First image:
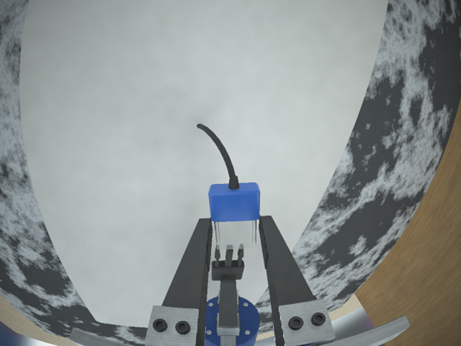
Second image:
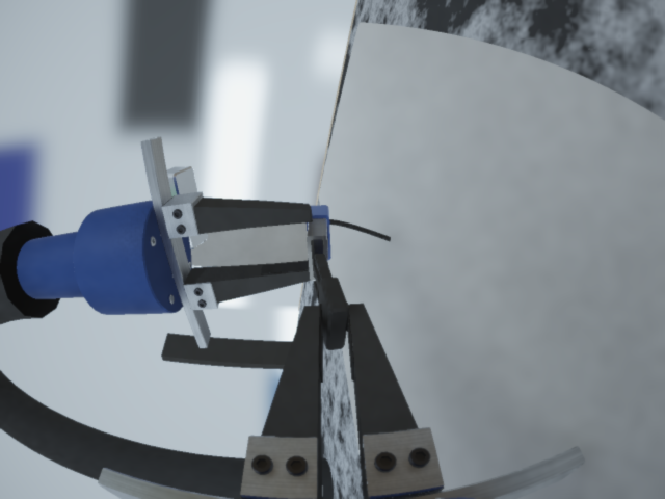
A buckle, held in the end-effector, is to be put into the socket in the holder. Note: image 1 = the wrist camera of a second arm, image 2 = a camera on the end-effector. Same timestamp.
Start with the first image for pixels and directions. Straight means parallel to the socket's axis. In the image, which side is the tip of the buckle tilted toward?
Right

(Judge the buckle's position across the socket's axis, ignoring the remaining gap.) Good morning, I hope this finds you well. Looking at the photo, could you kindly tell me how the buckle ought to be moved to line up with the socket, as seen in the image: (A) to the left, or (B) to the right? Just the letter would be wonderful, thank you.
B

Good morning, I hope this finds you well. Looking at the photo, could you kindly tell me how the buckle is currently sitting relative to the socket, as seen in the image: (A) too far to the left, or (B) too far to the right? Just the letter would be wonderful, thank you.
A

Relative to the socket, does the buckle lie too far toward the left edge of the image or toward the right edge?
It lies too far toward the left edge.

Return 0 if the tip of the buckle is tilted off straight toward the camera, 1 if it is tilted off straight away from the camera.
0

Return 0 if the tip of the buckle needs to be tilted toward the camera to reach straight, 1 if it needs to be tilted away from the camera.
1

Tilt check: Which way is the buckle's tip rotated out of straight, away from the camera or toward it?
The tip is rotated 11° toward the camera.
